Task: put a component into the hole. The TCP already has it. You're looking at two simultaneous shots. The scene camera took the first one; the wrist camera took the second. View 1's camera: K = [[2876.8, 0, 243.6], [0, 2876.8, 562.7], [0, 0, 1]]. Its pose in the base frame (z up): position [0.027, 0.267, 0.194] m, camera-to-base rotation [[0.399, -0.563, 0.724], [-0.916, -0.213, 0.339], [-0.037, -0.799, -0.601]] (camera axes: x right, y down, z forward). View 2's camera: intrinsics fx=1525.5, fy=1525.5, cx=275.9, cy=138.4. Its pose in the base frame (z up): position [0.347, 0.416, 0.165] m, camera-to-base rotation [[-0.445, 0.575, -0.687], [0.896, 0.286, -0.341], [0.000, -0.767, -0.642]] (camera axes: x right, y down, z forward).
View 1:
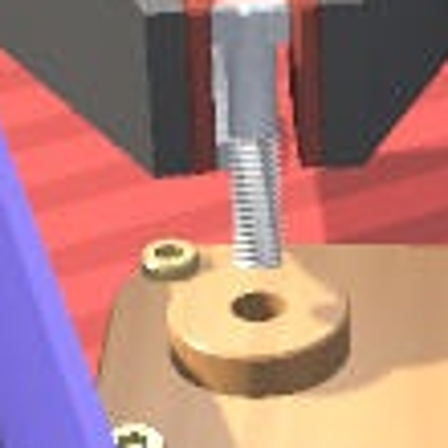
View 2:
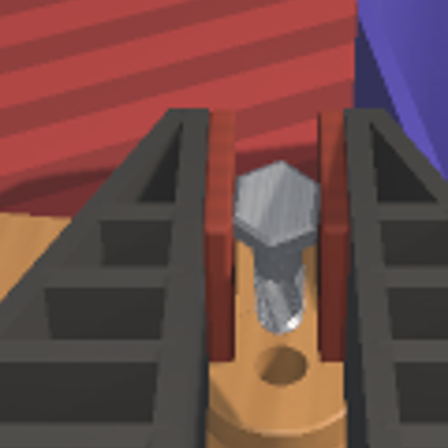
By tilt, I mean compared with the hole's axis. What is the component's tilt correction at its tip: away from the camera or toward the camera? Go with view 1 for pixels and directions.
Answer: The tip needs 20° away from the camera.
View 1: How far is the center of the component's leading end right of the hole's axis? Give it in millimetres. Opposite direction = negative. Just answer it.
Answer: +0.2
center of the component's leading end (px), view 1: (258, 265)
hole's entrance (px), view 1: (258, 306)
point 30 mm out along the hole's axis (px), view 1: (247, 32)
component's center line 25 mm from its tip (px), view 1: (249, 6)
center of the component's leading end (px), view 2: (280, 313)
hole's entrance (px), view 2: (281, 365)
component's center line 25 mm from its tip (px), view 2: (275, 201)
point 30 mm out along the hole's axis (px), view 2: (281, 150)
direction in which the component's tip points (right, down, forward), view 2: [0.02, 0.50, 0.86]
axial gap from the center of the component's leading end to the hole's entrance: 6.0 mm
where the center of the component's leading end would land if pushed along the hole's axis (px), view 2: (280, 351)
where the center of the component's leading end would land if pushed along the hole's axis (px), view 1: (260, 317)
